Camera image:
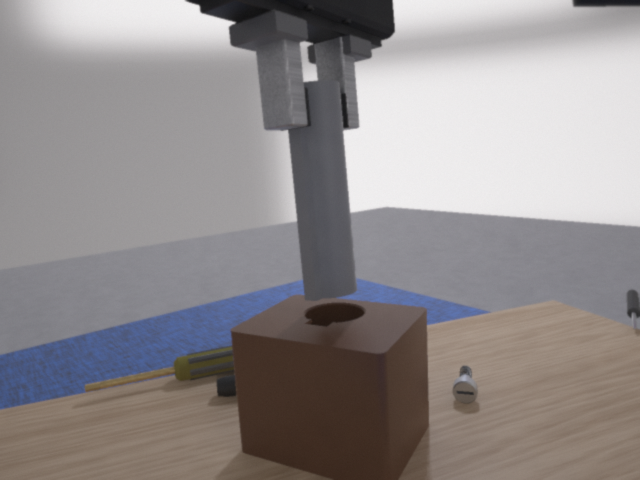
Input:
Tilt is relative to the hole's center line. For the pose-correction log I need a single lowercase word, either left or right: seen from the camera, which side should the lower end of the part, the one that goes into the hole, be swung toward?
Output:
left
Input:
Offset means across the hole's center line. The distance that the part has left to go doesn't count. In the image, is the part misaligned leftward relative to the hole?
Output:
Yes
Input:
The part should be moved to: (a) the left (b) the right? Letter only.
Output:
b
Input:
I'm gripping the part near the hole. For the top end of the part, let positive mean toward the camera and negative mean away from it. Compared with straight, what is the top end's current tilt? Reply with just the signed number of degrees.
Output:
-3
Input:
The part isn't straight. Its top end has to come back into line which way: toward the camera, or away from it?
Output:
toward
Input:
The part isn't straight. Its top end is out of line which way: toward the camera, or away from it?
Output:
away
